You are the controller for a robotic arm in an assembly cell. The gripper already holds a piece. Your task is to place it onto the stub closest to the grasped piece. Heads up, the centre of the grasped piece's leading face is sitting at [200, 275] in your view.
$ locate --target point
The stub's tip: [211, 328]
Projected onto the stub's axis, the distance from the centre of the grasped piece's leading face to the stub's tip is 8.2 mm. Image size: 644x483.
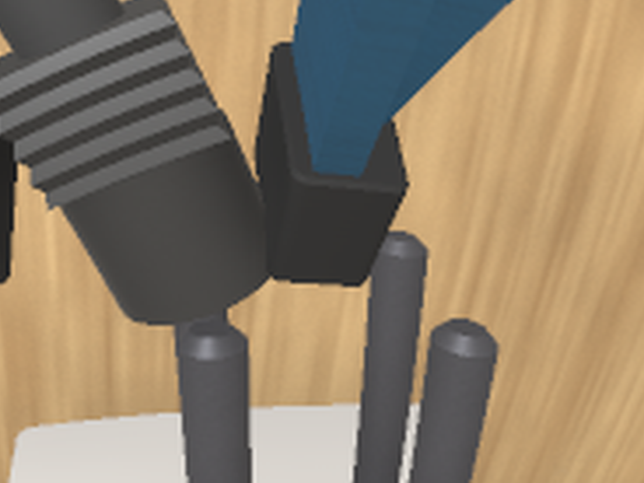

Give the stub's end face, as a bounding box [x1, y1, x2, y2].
[189, 319, 232, 338]

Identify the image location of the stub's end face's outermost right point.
[232, 327]

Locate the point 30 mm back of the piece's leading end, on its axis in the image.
[80, 50]

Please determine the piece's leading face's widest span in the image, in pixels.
172 px

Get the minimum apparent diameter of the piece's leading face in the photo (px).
77 px

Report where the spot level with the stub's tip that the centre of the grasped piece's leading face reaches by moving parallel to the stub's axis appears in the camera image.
[204, 335]

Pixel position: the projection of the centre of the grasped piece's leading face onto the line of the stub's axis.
[207, 269]

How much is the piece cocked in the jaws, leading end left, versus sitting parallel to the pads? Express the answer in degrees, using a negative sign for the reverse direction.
-24

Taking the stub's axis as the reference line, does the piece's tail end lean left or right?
Left

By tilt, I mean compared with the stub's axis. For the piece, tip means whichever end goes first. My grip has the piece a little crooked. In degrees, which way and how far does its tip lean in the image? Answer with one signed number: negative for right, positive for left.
-18°

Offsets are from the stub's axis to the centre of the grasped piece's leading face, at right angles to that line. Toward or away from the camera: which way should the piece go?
Away from the camera

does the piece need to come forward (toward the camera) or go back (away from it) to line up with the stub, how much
back, 1.8 mm

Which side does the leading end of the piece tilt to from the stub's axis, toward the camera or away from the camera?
Away
